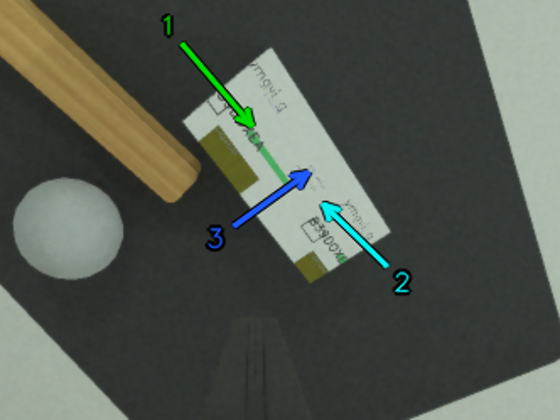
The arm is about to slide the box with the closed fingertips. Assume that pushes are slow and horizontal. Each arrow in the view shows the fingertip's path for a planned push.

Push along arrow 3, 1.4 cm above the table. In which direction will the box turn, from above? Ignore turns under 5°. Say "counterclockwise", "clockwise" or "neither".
counterclockwise
